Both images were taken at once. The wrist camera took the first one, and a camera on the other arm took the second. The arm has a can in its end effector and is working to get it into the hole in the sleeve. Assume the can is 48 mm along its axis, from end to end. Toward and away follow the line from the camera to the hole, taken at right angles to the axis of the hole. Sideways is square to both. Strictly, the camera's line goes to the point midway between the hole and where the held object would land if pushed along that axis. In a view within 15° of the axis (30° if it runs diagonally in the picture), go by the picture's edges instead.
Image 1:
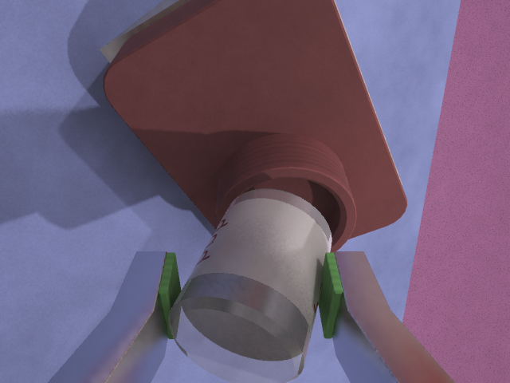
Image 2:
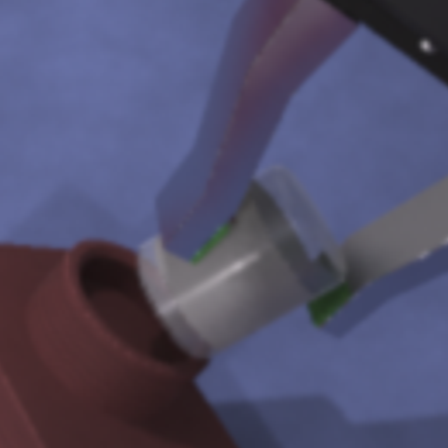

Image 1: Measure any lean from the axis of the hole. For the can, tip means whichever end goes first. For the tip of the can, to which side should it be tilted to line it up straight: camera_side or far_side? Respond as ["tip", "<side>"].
["tip", "camera_side"]

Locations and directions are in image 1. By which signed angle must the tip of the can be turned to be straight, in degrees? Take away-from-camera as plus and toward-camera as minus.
-3.8°

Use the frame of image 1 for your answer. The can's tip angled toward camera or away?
away

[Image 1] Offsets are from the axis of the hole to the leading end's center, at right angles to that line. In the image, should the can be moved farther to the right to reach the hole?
Yes

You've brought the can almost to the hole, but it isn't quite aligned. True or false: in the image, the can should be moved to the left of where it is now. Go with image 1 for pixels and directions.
False

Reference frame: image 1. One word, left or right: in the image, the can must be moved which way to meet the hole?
right

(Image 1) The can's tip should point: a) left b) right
a

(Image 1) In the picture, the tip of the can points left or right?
right

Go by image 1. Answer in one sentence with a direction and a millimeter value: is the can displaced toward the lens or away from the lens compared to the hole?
It is displaced 6.2 mm toward the lens.
